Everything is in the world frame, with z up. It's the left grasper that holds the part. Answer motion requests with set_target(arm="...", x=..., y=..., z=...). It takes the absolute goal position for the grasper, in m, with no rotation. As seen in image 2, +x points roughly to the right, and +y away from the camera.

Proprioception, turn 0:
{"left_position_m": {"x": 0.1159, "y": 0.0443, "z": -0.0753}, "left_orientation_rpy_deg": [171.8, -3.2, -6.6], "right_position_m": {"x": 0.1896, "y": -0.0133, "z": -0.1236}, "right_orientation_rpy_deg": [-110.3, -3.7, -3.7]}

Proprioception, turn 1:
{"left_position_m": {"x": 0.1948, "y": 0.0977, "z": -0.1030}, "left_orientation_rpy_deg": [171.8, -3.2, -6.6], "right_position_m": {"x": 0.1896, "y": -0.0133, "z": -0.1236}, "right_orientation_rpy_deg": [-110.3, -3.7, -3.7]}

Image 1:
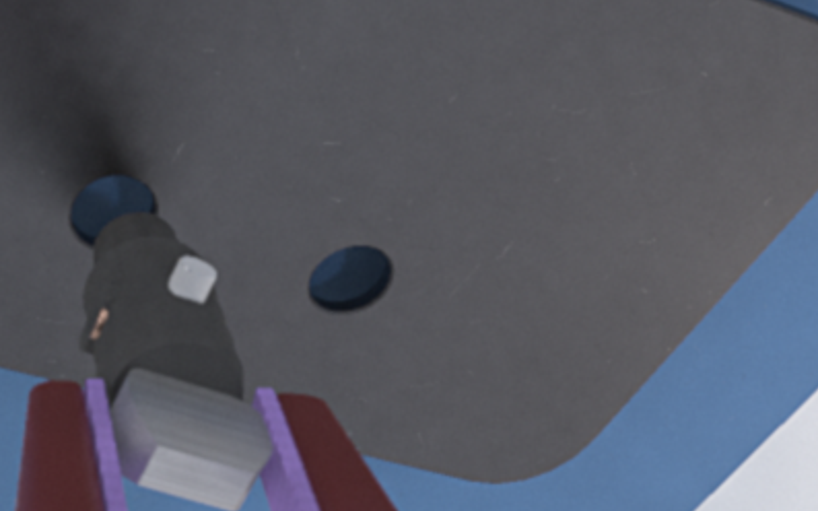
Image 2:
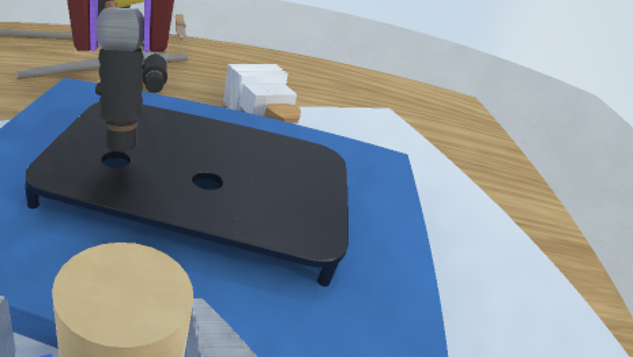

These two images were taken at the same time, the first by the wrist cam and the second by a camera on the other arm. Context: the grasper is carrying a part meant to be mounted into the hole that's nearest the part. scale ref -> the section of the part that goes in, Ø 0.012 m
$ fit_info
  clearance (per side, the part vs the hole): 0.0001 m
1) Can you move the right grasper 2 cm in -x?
set_target(arm="right", x=0.1696, y=-0.0133, z=-0.1236)
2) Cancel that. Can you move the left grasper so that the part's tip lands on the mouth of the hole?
set_target(arm="left", x=0.1926, y=0.0992, z=-0.1099)
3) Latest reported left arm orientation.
[171.8, -3.2, -6.6]
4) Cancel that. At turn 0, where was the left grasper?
{"x": 0.1159, "y": 0.0443, "z": -0.0753}
